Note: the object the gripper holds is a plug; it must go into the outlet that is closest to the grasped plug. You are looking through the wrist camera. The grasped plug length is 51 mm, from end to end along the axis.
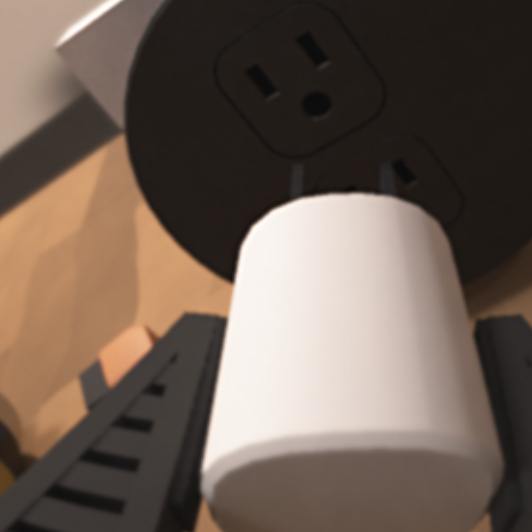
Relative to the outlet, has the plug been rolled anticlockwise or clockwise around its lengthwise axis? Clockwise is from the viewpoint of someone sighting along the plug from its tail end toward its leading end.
Clockwise
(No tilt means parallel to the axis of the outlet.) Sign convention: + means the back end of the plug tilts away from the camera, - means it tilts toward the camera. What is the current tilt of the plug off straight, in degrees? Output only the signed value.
-2
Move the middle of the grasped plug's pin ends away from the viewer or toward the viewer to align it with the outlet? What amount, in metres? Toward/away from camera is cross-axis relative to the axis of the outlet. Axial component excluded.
Toward, 0.0015 m
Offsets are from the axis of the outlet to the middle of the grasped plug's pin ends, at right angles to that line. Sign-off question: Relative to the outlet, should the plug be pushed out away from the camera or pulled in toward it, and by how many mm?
In toward the camera, 1.5 mm
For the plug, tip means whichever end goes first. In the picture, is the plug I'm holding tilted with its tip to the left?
No
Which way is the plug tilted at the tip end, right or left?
Right
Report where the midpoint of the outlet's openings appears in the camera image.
(301, 85)
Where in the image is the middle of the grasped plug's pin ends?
(342, 206)
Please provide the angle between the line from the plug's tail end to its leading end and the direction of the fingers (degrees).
3°
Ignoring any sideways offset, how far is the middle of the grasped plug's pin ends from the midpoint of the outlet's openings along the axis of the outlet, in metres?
0.0391 m
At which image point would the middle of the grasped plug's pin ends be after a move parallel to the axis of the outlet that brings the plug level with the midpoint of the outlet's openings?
(328, 89)
